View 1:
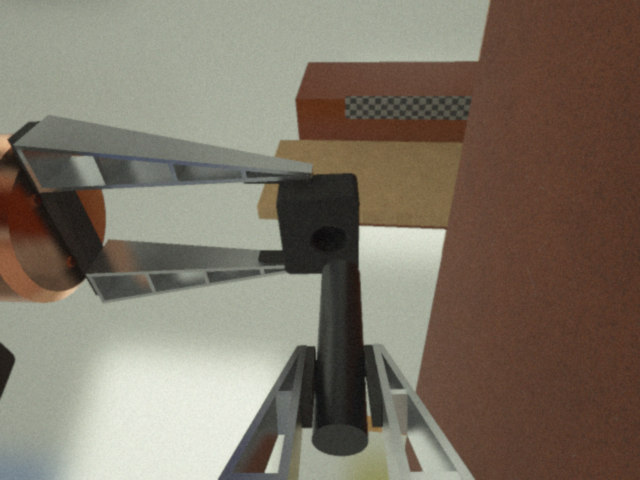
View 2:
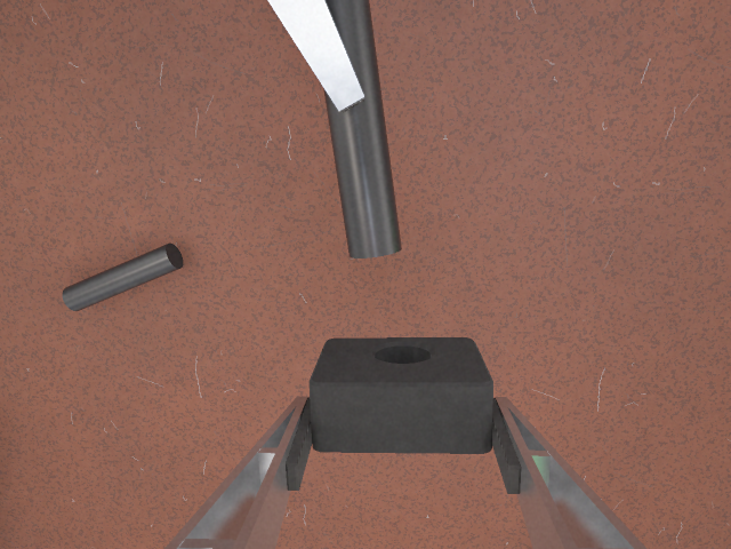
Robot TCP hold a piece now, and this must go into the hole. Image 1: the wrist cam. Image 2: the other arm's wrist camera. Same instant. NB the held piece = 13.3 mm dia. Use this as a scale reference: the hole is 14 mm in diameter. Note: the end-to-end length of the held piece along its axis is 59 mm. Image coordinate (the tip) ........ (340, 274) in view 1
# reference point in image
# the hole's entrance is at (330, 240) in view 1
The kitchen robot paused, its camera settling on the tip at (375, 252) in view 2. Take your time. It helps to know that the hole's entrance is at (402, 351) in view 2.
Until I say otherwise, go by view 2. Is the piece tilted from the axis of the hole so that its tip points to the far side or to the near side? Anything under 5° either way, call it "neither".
neither
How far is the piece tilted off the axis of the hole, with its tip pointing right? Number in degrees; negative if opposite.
7
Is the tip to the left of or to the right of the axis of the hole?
left
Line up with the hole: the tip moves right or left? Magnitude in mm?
right, 6 mm
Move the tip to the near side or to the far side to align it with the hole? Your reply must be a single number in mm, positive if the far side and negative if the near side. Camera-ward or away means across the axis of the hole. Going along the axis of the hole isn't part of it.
-4
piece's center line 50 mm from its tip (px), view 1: (340, 404)
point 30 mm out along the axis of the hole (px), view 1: (330, 299)
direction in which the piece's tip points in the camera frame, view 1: [0.05, -0.56, 0.83]
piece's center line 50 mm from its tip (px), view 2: (345, 39)
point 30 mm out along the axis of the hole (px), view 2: (401, 232)
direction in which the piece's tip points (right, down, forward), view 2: [0.14, 0.97, 0.20]
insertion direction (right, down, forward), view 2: [0.03, 0.98, 0.18]
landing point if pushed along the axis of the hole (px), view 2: (377, 346)
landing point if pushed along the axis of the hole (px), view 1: (339, 228)
